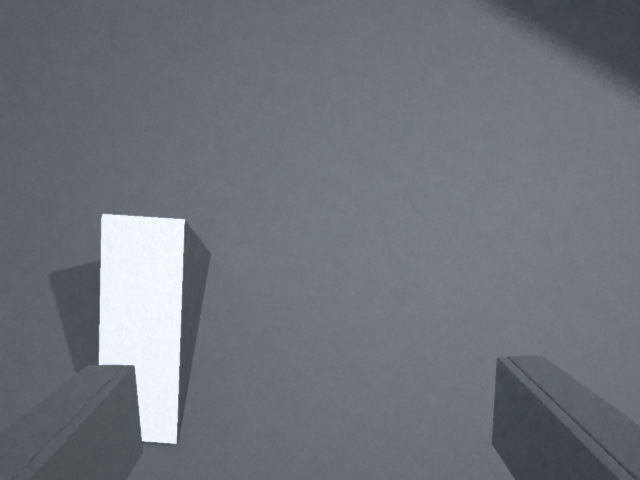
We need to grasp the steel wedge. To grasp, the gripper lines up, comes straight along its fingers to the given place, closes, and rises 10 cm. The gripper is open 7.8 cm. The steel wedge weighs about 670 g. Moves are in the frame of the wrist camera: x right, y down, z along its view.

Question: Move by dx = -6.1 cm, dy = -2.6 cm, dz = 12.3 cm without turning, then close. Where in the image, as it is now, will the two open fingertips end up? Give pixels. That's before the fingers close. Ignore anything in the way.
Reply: (126, 262) and (277, 259)

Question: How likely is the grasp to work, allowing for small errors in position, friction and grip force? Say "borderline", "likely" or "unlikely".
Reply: borderline
